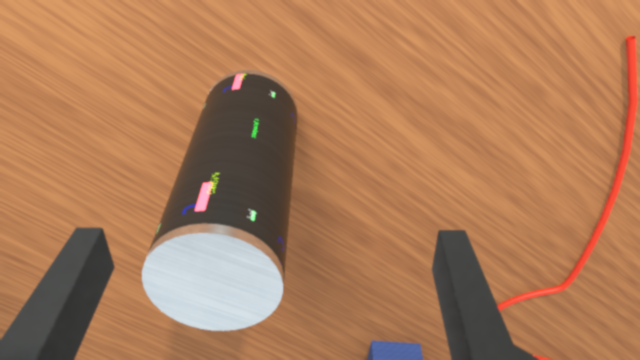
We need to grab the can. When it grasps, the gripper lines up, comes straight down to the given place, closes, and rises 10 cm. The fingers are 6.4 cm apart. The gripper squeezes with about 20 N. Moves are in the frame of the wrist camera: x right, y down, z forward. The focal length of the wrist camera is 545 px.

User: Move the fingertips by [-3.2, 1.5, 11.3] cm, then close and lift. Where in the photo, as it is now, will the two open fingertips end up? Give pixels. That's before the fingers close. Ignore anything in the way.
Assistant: [138, 250] and [296, 251]

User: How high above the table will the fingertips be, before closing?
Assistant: 11.6 cm

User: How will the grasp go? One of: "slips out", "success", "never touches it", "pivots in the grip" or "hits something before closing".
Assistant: success
